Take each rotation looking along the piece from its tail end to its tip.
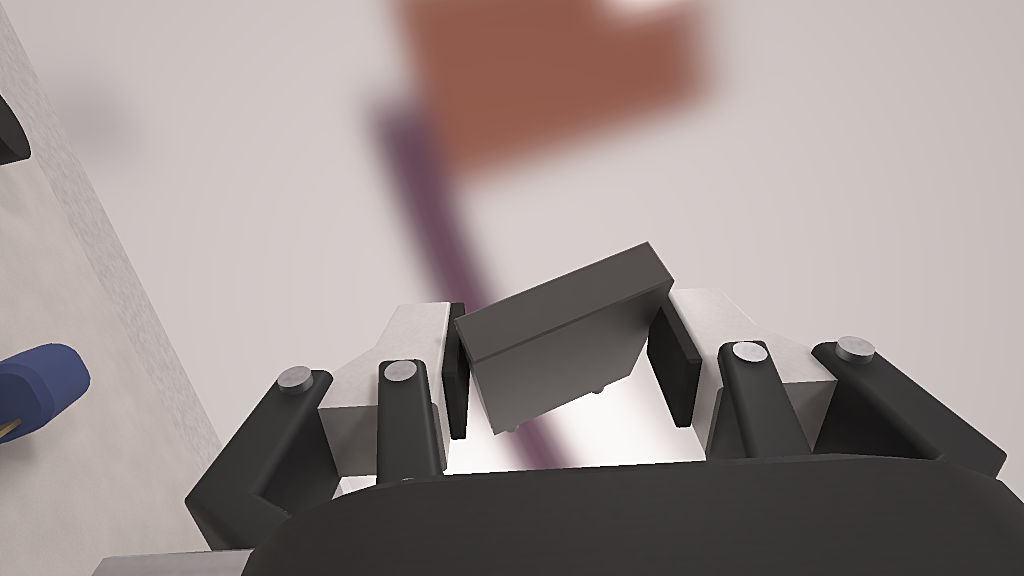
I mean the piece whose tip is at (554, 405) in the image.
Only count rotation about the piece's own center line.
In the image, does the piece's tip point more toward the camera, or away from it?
Away

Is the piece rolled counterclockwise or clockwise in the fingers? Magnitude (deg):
21° counterclockwise

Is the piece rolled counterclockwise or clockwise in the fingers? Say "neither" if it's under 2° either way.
Counterclockwise
